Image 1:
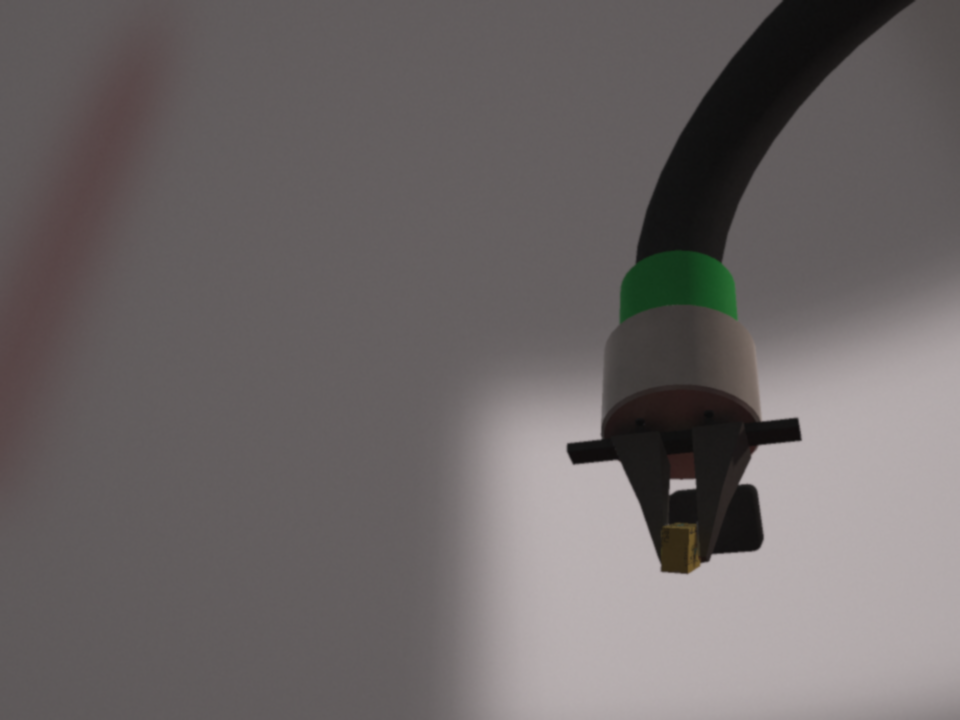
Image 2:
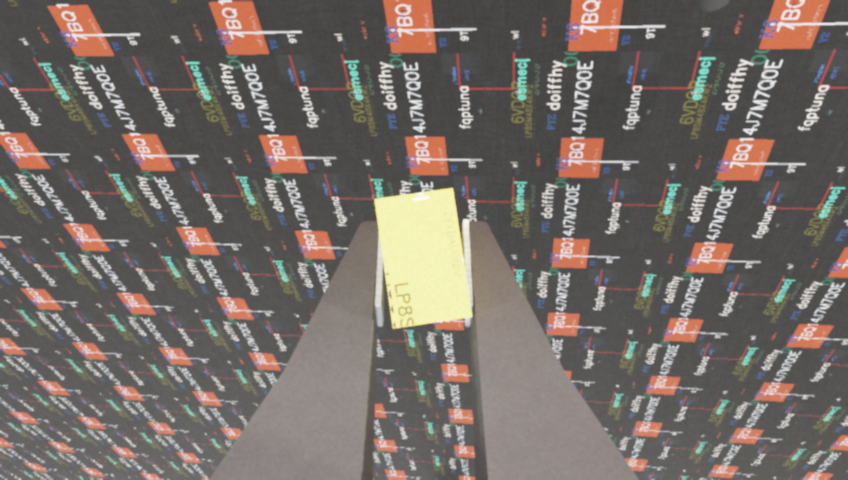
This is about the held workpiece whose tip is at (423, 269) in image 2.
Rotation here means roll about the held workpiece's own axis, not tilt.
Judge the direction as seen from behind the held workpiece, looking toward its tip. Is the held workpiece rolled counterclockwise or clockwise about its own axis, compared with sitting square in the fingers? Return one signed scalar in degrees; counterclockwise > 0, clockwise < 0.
8.3
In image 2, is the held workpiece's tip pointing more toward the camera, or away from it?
away
